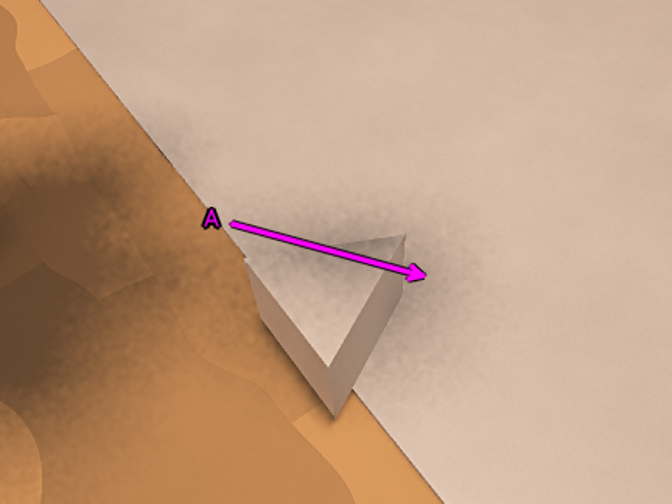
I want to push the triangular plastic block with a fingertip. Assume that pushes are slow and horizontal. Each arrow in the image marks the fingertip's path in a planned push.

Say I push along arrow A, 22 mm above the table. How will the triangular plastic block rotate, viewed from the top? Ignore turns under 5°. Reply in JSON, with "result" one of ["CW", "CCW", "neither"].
{"result": "CW"}
